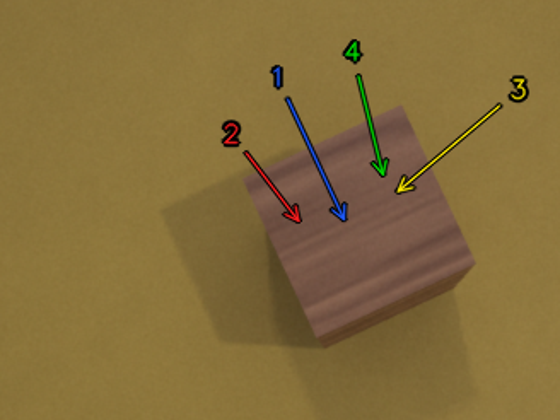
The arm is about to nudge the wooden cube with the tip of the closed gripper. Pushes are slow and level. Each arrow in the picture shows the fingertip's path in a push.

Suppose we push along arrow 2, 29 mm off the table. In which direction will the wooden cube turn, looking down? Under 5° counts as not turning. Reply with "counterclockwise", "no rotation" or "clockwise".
counterclockwise
